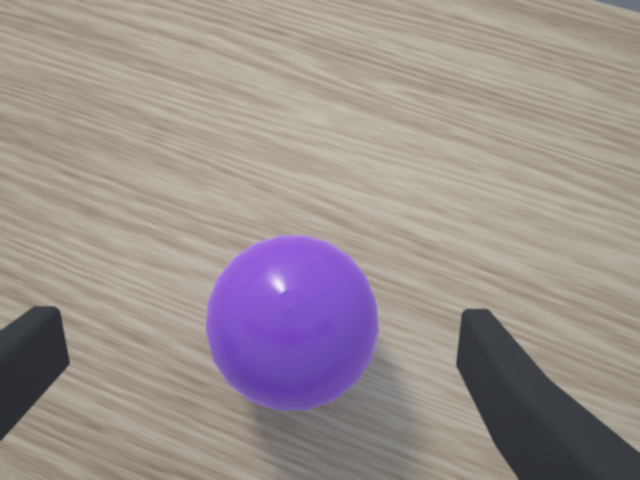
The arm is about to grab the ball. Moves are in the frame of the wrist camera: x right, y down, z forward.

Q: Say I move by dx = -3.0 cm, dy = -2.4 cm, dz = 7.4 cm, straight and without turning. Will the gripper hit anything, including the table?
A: Yes.

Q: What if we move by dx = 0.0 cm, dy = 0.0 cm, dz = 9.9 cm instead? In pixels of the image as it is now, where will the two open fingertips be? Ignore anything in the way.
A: (178, 294) and (396, 295)

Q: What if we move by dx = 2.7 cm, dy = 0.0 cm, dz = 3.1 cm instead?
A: (199, 317) and (512, 319)

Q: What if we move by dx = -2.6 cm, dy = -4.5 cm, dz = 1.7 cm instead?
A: (10, 175) and (355, 177)

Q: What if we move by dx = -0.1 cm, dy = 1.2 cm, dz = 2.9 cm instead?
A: (110, 356) and (427, 357)
